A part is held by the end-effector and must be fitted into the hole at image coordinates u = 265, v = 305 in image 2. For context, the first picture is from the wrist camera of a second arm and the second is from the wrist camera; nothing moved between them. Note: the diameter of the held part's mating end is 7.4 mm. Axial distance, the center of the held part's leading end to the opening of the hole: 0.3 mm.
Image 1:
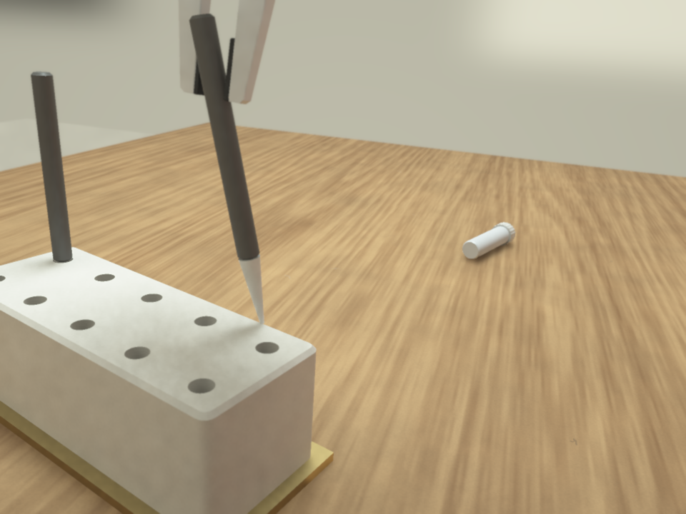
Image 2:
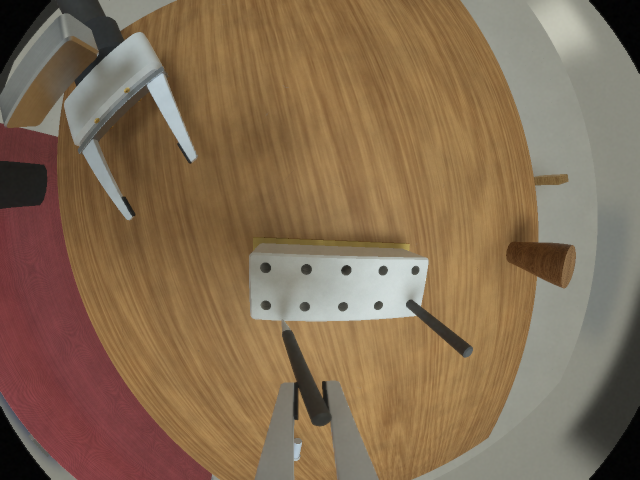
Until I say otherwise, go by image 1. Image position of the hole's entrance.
(267, 347)
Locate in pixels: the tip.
(262, 323)
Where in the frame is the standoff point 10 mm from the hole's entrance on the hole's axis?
(267, 320)
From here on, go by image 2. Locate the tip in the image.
(282, 319)
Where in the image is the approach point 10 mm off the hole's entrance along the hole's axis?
(264, 311)
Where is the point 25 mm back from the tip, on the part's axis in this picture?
(287, 334)
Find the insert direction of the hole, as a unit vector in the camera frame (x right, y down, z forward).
[-0.12, -0.13, 0.98]
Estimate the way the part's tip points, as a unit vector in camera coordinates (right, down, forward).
[-0.28, -0.04, 0.96]
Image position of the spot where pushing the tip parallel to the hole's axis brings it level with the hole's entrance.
(282, 319)
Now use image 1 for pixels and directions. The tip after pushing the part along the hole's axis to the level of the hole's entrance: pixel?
(262, 323)
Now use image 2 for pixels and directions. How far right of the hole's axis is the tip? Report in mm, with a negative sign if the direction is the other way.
14
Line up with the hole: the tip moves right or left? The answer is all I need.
left
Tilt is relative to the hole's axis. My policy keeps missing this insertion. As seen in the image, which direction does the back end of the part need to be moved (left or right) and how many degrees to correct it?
Left, 9 degrees
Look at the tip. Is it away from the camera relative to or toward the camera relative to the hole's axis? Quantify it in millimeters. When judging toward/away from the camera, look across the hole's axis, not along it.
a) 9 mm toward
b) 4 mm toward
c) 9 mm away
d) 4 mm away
c
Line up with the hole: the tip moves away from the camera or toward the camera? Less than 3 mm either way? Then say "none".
toward
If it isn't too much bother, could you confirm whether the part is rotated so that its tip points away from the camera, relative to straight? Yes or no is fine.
Yes
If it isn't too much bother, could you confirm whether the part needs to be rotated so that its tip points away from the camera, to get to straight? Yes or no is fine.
No
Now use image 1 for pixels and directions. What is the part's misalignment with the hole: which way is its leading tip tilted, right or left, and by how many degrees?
Right, 11 degrees
